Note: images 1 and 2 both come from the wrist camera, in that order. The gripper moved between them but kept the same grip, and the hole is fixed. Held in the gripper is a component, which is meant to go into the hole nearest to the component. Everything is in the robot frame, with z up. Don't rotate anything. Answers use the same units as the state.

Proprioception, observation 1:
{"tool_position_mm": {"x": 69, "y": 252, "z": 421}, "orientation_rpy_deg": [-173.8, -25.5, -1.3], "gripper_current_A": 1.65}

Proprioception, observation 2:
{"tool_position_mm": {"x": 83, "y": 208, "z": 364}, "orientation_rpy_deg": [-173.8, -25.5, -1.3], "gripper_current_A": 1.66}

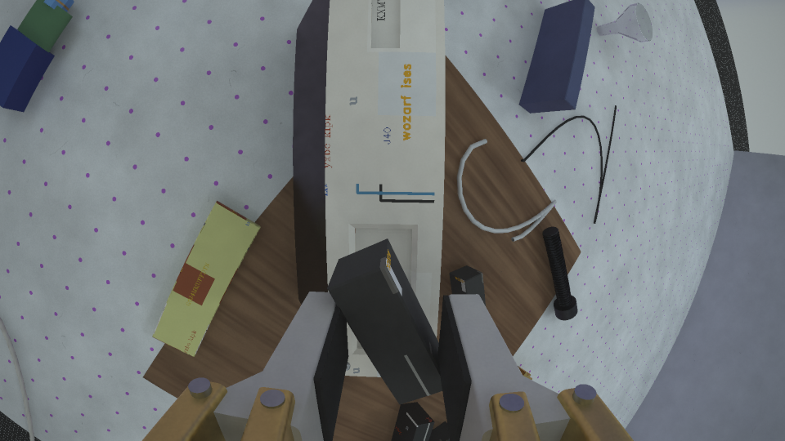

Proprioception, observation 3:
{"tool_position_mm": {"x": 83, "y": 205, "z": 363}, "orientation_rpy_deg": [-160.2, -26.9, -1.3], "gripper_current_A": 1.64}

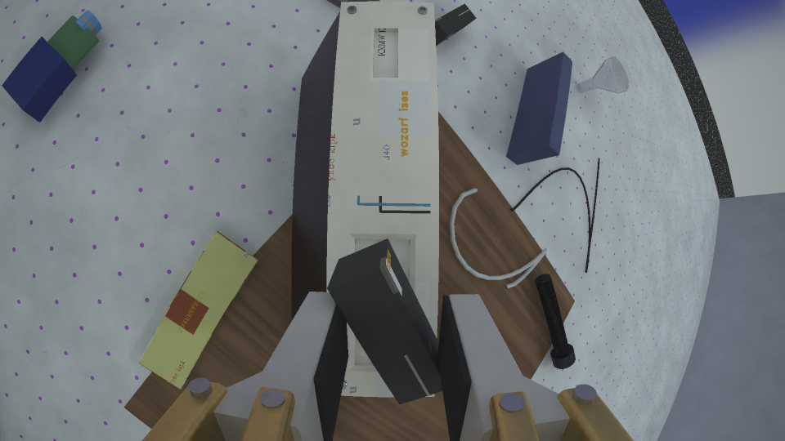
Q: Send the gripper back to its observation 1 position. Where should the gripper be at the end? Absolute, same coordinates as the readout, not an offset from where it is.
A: {"x": 69, "y": 252, "z": 421}
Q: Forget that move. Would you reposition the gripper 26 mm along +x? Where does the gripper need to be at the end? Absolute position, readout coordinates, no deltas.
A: {"x": 109, "y": 205, "z": 363}
